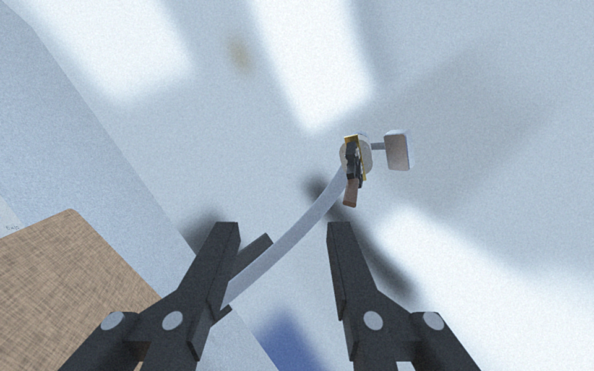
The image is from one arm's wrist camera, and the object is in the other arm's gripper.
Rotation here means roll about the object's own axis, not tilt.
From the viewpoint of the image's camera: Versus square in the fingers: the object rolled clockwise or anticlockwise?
Clockwise
